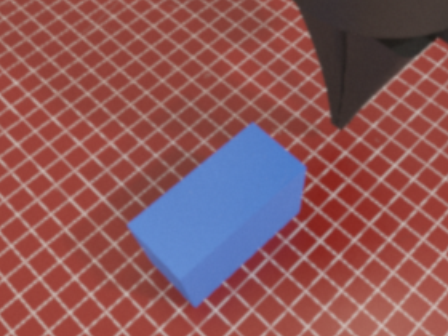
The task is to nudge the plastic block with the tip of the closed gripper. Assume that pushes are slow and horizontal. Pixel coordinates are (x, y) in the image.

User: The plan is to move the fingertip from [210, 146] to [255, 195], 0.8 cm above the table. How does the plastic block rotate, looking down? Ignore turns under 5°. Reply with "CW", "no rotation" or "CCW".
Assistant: CW
